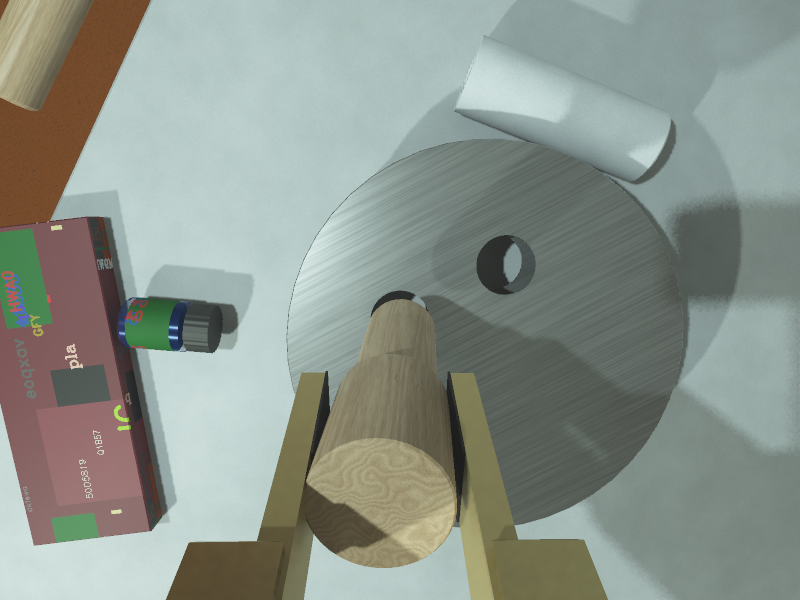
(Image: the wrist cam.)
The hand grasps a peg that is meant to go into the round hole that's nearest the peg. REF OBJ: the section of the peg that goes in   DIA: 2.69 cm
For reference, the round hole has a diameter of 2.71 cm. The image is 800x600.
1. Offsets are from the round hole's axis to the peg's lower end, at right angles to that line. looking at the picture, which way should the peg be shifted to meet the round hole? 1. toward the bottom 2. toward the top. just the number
1

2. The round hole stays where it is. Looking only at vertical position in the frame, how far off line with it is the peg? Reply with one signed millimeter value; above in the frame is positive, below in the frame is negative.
+1.1 mm

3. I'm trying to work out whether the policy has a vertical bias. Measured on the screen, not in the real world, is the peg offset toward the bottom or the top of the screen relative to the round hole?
Top

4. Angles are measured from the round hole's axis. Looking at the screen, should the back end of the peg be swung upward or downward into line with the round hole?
upward

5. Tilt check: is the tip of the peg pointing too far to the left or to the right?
right

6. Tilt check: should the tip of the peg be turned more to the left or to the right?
left
